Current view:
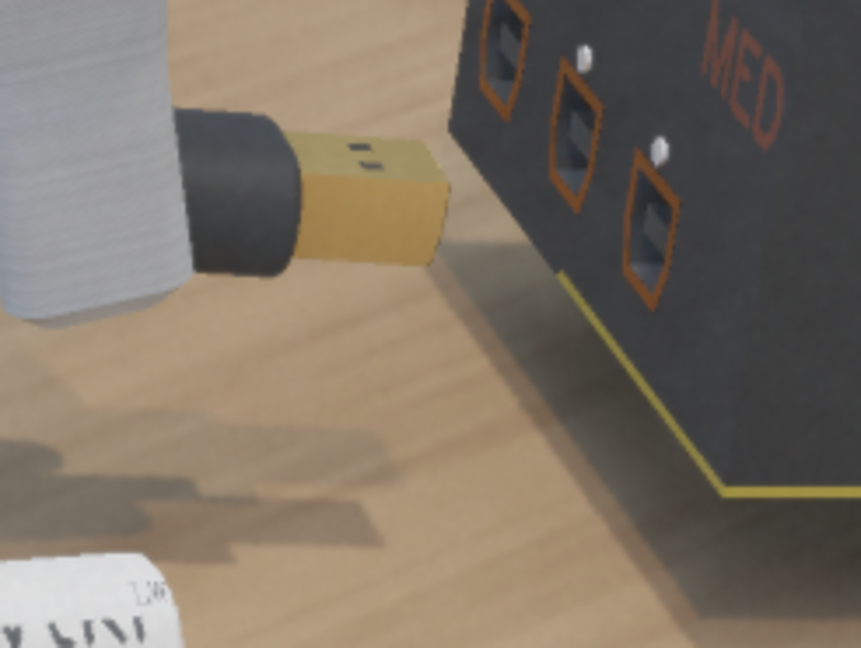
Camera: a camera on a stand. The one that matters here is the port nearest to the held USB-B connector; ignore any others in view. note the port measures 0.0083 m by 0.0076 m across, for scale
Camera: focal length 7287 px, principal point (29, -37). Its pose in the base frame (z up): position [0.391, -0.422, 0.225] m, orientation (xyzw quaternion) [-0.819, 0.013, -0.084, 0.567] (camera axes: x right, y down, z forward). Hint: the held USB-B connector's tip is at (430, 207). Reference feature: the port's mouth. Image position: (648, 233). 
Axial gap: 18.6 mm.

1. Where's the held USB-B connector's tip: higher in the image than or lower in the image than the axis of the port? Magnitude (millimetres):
Higher, 2 mm
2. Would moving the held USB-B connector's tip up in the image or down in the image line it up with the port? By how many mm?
Down, 2 mm
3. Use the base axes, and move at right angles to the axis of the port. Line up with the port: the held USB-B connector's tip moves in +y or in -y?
+y
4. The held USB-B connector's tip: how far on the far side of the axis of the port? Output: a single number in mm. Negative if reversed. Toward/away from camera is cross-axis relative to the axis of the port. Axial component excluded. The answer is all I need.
-4
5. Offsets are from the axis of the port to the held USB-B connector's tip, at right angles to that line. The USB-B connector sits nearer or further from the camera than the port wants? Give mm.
Nearer, 4 mm.
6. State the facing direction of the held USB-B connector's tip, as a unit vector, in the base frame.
[0.99, 0.10, -0.04]
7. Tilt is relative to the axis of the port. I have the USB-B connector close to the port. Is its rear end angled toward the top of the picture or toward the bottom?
Top
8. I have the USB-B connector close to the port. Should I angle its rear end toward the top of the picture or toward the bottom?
Bottom
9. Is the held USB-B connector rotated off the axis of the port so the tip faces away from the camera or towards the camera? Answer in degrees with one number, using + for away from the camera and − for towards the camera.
-1
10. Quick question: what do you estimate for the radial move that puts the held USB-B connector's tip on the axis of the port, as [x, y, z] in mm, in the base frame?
[-0.3, 2.7, -2.9]
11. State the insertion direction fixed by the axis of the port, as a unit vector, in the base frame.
[0.99, 0.12, 0.00]
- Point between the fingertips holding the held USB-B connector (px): (66, 253)
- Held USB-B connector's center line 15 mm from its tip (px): (236, 193)
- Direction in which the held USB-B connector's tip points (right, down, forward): [0.96, 0.07, 0.25]
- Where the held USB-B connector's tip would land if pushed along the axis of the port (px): (666, 212)
